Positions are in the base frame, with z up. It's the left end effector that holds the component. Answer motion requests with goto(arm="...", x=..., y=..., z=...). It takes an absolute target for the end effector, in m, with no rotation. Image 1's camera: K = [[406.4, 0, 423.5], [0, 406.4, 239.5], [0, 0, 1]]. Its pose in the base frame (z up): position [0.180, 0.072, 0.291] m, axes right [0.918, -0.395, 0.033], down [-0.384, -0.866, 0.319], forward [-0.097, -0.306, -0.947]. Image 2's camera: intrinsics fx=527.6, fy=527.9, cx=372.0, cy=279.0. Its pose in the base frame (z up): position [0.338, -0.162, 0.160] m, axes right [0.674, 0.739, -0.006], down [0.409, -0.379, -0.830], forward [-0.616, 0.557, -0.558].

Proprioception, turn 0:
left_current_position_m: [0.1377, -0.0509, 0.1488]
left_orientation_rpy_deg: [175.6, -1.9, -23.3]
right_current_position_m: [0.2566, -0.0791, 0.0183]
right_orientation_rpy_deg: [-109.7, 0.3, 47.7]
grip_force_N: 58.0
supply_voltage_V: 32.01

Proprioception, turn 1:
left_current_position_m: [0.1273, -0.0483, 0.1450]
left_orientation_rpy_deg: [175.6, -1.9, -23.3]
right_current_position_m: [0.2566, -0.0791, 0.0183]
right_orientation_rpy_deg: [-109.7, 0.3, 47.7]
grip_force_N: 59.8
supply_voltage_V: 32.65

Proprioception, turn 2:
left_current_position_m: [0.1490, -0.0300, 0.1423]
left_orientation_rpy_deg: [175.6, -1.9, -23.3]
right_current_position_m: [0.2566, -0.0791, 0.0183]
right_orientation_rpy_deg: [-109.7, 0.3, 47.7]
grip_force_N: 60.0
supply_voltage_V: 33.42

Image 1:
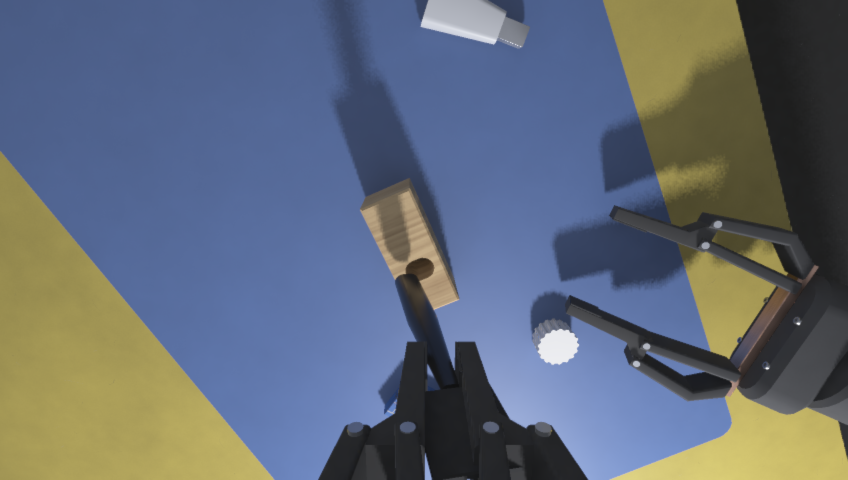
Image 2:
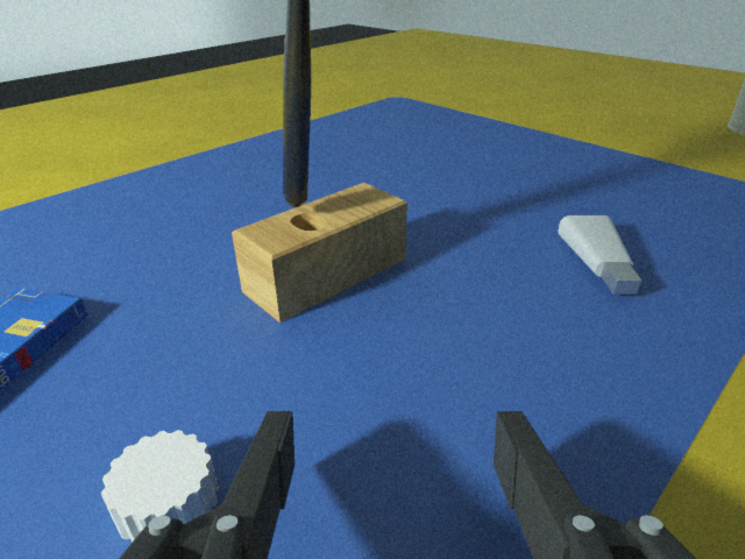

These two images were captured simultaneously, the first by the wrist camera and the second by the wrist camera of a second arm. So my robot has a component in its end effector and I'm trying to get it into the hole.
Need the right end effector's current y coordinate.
-0.0791 m
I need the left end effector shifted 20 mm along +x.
goto(arm="left", x=0.1690, y=-0.0300, z=0.1423)
